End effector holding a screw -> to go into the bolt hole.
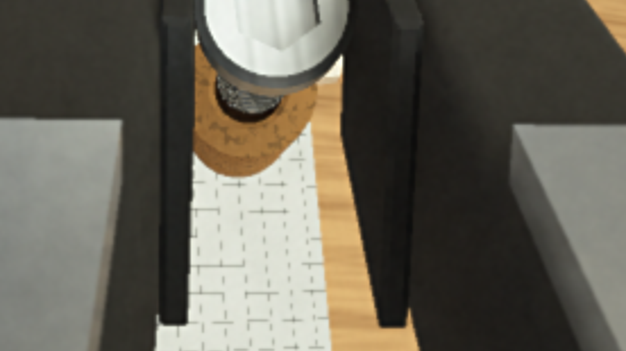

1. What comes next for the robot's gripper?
It's lined up and straight, so push it straight in.

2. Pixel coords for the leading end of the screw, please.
(252, 77)

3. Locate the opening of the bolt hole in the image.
(248, 87)

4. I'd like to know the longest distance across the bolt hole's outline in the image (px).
70 px

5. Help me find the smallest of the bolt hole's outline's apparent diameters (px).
69 px

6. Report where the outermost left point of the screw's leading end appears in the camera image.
(217, 77)

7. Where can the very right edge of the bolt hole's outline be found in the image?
(283, 87)

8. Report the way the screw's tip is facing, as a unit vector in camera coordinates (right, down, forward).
[-0.01, 0.28, 0.96]

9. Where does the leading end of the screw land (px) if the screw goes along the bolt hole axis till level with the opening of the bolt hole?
(248, 88)
